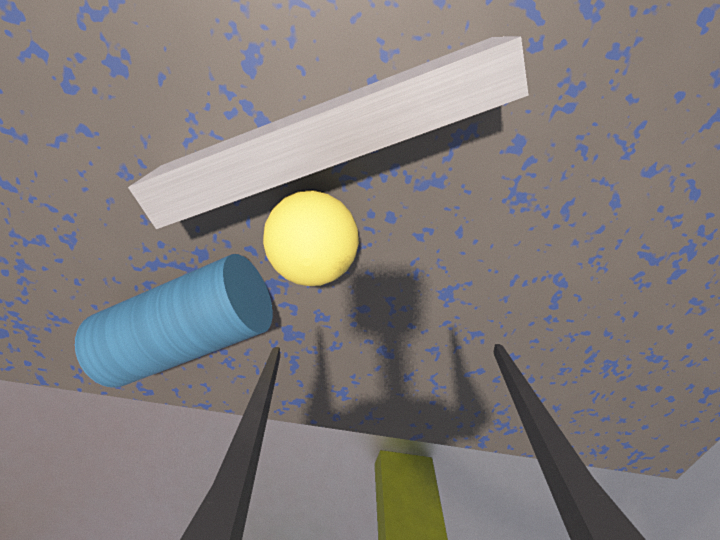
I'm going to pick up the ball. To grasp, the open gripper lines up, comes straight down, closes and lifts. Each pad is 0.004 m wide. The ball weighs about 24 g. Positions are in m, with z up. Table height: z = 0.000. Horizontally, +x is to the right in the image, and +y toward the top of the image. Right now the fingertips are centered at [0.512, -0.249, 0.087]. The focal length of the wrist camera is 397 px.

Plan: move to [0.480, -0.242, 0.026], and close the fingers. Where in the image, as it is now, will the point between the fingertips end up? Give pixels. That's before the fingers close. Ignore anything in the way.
[306, 243]

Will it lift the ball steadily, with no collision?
Yes
